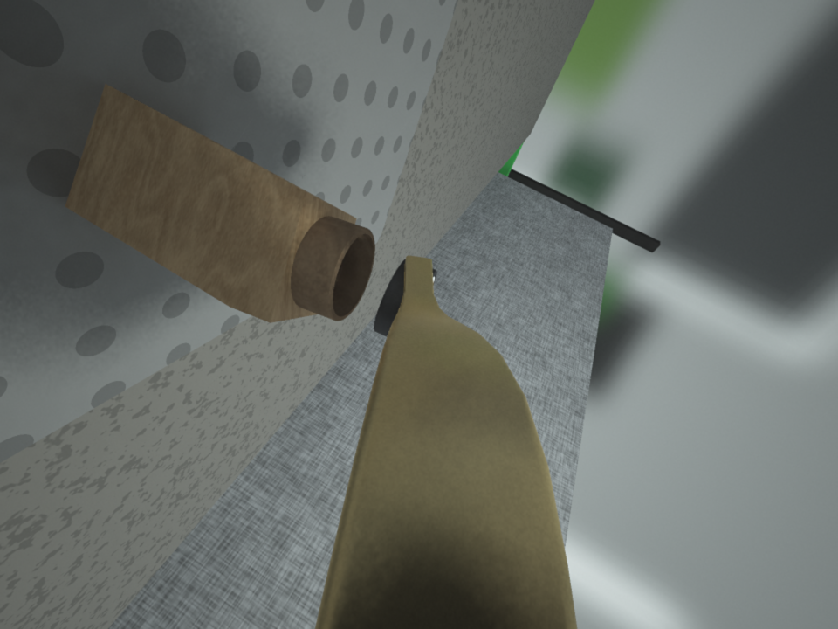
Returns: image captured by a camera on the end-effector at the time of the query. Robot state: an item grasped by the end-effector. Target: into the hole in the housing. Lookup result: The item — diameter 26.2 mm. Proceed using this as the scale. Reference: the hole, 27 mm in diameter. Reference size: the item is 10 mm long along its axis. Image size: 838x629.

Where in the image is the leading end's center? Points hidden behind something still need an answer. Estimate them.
(392, 295)

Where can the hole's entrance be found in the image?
(354, 276)

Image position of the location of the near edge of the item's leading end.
(384, 292)

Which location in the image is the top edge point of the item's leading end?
(408, 258)

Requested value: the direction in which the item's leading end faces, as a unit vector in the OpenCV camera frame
[-0.91, -0.41, 0.09]

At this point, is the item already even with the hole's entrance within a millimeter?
No

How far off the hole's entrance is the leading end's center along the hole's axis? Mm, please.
11.8 mm

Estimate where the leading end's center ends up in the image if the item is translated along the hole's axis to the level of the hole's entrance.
(359, 283)

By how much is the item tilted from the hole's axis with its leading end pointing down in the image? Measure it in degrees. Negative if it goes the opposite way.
-5

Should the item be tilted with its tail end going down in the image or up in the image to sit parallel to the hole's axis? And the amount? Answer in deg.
5° up

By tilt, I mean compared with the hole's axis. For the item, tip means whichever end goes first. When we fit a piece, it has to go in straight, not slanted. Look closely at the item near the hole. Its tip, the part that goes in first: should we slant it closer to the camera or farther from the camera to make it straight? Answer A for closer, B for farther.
B

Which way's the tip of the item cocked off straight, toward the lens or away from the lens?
Toward

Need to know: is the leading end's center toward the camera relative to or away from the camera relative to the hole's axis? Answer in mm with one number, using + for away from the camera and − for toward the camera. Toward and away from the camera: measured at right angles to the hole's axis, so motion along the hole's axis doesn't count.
6.4

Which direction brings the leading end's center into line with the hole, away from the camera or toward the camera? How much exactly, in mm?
6.4 mm toward
